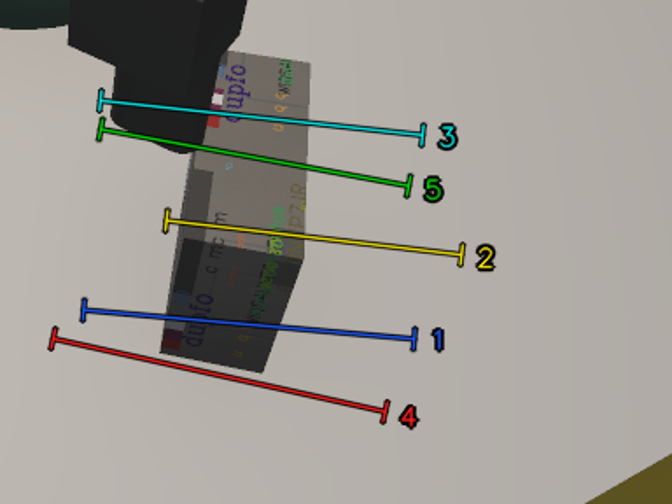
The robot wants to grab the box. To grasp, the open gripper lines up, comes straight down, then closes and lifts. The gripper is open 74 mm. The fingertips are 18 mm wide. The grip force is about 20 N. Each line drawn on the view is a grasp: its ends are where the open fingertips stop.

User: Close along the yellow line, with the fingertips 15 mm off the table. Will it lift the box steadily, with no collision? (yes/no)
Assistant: yes
